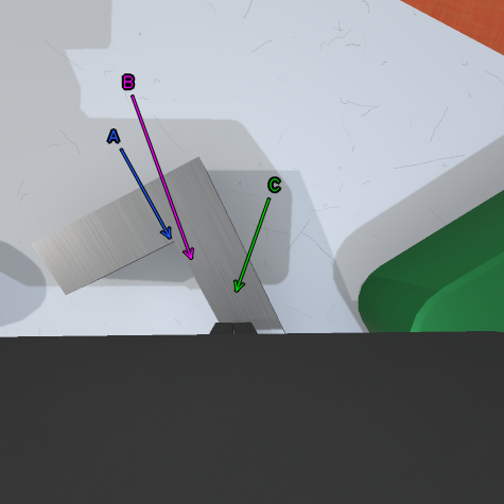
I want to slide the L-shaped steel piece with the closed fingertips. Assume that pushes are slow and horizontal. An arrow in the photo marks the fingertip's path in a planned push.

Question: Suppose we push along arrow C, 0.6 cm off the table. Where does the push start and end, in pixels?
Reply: From (268, 198) to (236, 290)

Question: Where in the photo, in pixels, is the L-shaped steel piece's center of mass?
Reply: (195, 267)

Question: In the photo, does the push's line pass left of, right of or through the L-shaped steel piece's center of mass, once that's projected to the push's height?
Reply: Right of it

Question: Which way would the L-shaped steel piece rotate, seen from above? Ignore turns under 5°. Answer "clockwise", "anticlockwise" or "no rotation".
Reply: clockwise
